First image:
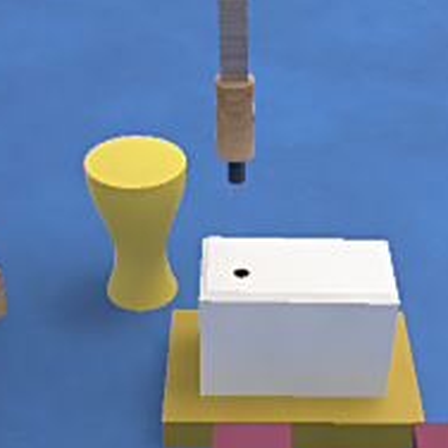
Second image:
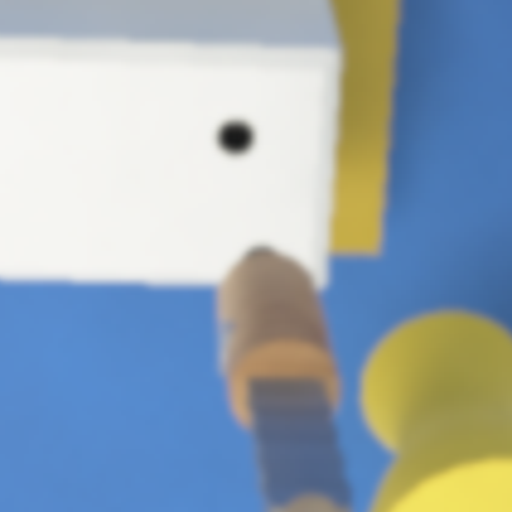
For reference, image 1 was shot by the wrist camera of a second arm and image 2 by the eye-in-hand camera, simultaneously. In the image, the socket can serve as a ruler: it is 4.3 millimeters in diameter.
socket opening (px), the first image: (241, 273)
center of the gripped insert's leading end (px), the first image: (236, 180)
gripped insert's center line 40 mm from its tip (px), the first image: (233, 21)
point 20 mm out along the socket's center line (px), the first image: (243, 206)
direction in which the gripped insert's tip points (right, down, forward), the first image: [-0.02, 0.81, 0.59]
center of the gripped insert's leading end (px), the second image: (260, 263)
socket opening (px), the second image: (235, 137)
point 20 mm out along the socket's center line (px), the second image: (242, 208)
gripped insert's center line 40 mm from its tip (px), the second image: (301, 472)
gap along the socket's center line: 25.4 mm
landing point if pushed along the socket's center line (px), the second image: (250, 167)
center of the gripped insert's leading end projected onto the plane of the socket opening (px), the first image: (234, 265)
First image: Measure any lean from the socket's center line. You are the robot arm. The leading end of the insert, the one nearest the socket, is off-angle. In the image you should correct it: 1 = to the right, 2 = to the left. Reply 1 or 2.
2
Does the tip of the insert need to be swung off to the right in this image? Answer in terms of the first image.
No.
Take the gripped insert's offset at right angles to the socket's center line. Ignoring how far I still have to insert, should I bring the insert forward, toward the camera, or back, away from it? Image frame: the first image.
I should bring it forward.
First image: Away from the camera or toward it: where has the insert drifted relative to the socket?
Away from it
